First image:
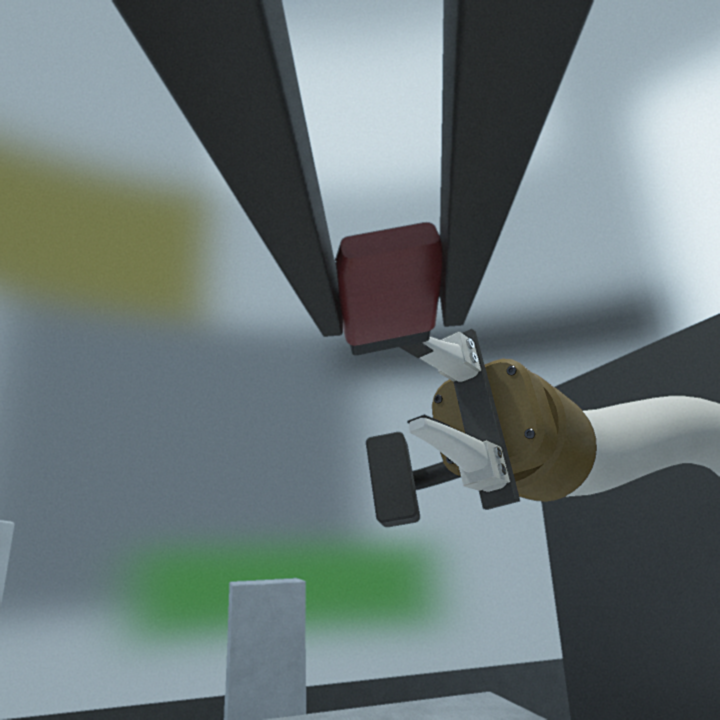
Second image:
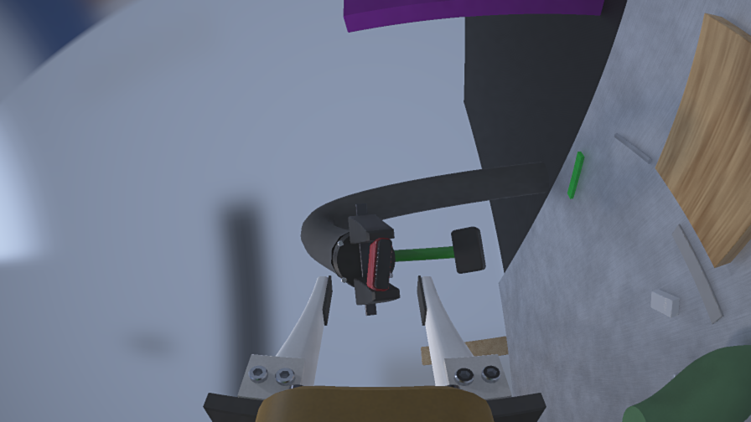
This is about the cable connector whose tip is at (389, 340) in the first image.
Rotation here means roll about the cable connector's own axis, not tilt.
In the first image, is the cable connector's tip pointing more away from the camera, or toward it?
away
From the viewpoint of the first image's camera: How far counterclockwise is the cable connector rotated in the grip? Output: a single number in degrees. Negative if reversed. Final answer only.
11
